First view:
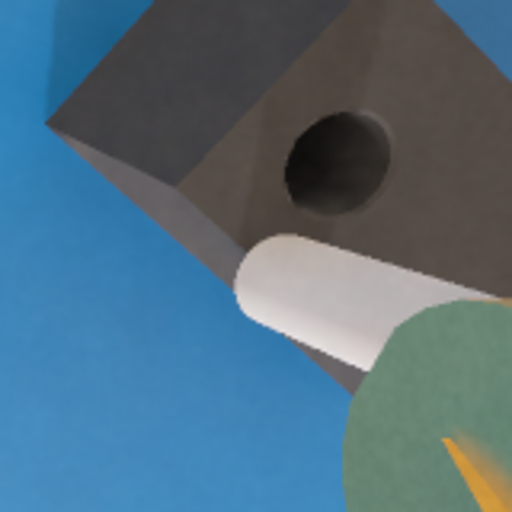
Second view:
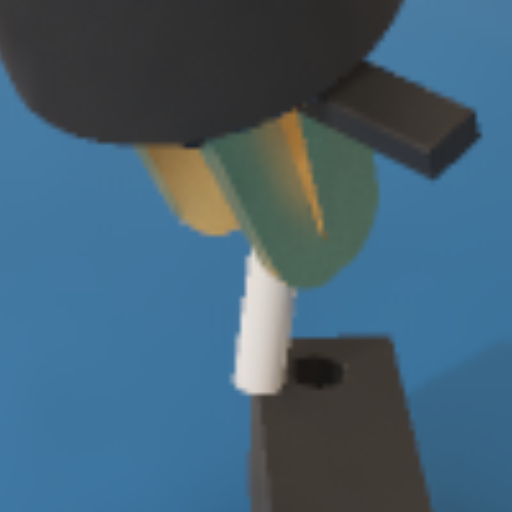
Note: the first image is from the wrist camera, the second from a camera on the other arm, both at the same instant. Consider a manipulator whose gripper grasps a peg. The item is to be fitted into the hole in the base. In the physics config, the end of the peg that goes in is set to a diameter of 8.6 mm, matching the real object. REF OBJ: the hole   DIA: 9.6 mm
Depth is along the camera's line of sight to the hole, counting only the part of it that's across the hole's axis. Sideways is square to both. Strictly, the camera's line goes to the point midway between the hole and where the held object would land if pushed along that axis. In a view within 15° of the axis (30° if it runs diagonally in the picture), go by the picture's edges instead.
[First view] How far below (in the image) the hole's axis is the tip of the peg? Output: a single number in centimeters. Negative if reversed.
1.13

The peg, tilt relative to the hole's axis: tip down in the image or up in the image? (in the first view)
Down

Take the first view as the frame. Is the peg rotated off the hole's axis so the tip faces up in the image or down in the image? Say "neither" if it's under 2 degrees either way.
Down
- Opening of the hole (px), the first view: [340, 165]
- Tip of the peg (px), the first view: [279, 279]
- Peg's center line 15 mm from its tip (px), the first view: [393, 323]
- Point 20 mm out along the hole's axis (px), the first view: [505, 222]
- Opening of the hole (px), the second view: [317, 370]
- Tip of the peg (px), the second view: [258, 381]
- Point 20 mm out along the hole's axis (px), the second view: [323, 274]
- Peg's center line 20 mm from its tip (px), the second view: [271, 283]
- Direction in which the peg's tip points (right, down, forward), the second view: [-0.13, 0.87, 0.47]
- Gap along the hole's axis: 0.05 cm
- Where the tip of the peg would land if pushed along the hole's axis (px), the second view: [258, 383]
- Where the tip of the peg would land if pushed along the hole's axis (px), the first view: [276, 278]

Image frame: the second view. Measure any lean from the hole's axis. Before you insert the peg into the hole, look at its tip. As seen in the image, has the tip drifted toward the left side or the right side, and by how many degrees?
The left side, 5 degrees

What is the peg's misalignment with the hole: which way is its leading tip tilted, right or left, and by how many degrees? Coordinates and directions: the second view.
Left, 5 degrees
